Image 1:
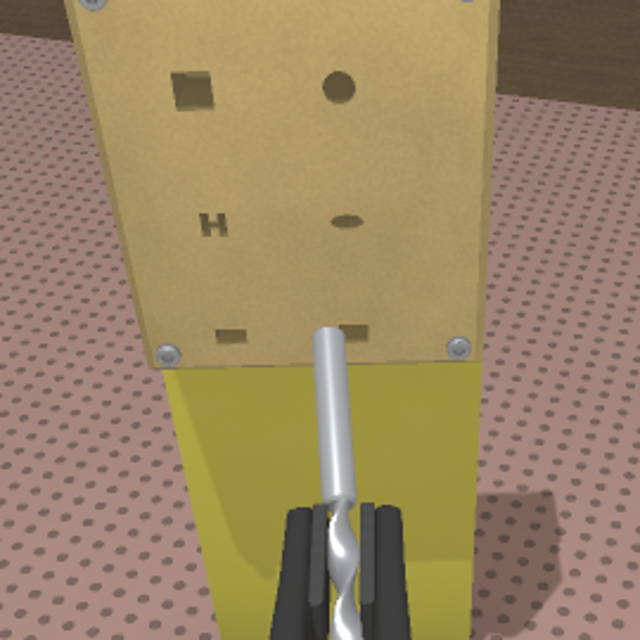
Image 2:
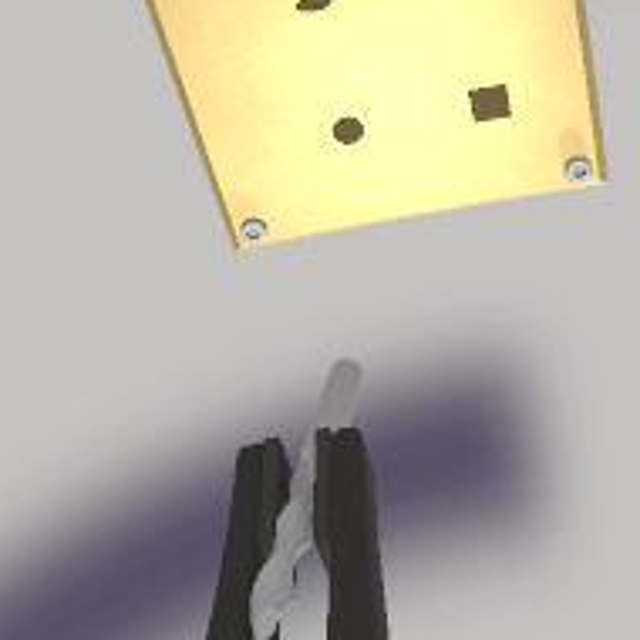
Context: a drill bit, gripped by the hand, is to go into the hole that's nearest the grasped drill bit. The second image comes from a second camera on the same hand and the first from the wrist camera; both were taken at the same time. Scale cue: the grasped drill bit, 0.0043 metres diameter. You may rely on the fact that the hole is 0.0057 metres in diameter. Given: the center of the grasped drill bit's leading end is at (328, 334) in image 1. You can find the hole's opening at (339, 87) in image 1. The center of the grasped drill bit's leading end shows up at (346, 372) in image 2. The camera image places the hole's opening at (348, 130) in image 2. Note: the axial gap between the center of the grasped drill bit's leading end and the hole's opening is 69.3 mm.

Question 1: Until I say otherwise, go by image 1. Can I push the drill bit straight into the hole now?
No. Tilt the drill bit's rear end 5° left and 18° toward the camera, pivoting on its leading end. Shift the drill bit 2.8 mm toward the camera. Then guide it straight in.
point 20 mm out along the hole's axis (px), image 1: (336, 141)
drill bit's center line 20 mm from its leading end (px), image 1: (337, 466)
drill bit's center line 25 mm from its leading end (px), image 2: (318, 460)
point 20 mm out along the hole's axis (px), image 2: (348, 189)
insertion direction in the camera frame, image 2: [-0.02, -0.73, 0.68]
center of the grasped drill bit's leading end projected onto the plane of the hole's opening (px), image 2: (345, 117)
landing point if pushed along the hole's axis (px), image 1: (339, 104)
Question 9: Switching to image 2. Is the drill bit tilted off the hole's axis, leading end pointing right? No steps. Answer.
yes
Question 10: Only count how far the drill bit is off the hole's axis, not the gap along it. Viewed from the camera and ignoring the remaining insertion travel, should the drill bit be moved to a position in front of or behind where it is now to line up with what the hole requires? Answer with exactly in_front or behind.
behind
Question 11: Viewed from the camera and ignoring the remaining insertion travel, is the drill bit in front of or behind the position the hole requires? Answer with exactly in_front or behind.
in_front
